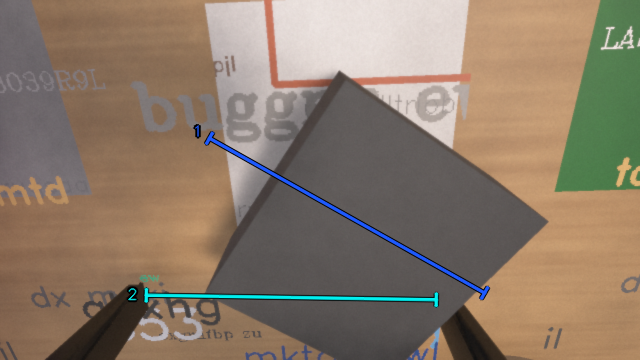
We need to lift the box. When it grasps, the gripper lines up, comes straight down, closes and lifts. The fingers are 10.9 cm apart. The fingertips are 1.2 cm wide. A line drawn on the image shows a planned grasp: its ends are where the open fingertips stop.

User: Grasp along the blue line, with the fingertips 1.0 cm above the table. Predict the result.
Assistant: It's held firmly, and lifts cleanly.
